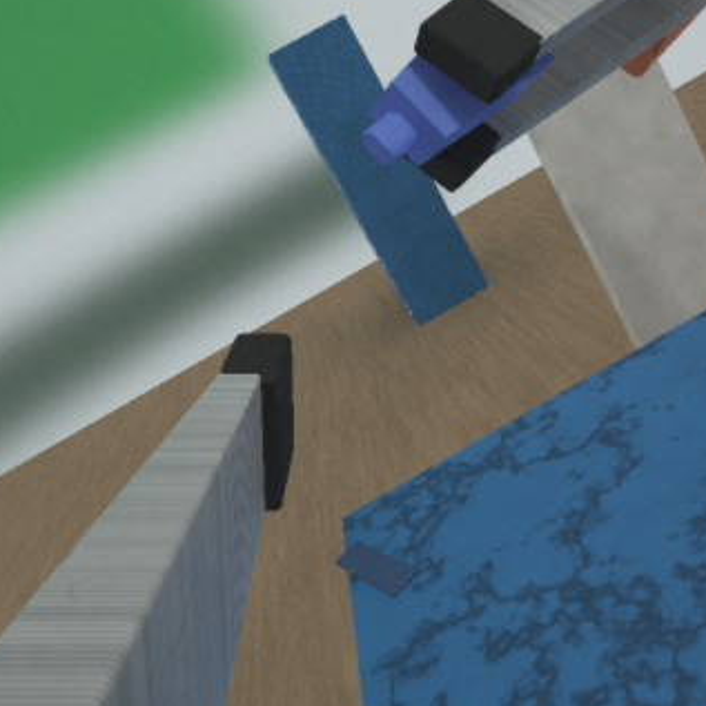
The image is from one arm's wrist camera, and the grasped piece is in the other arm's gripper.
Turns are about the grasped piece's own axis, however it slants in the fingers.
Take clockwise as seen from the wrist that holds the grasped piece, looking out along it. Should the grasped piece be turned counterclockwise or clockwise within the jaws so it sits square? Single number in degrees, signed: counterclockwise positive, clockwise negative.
-15
